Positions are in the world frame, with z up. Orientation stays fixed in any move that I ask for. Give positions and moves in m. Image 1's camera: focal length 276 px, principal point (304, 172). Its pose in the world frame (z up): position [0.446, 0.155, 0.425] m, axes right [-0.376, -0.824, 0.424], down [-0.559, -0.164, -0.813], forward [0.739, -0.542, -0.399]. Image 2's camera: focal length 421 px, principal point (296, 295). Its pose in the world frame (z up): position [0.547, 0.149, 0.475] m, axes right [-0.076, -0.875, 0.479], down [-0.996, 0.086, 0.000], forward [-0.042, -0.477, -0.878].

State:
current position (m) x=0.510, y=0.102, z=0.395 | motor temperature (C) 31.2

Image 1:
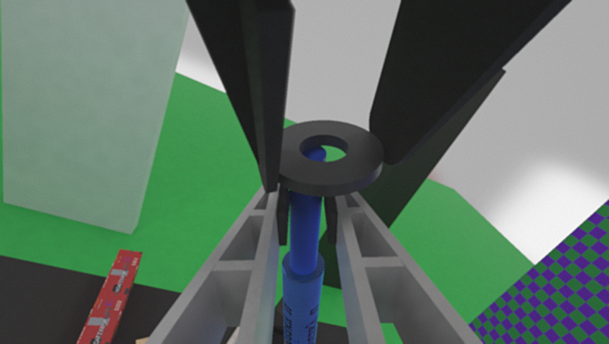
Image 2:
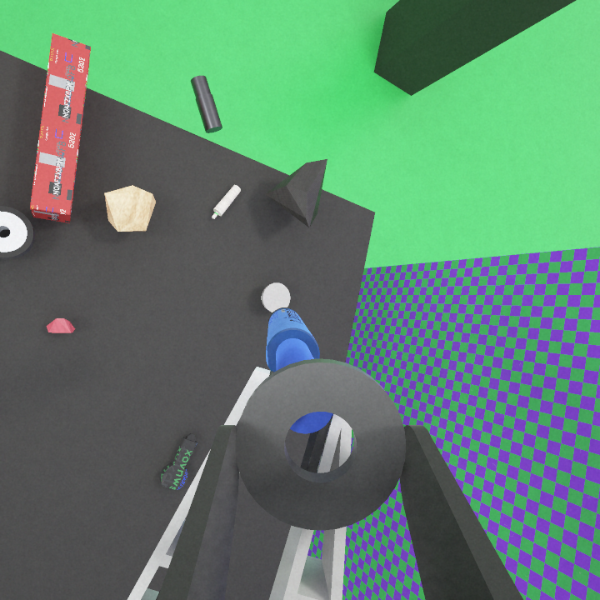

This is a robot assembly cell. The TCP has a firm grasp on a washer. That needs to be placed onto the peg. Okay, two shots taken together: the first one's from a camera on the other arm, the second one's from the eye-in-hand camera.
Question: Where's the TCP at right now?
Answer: x=0.510, y=0.102, z=0.395
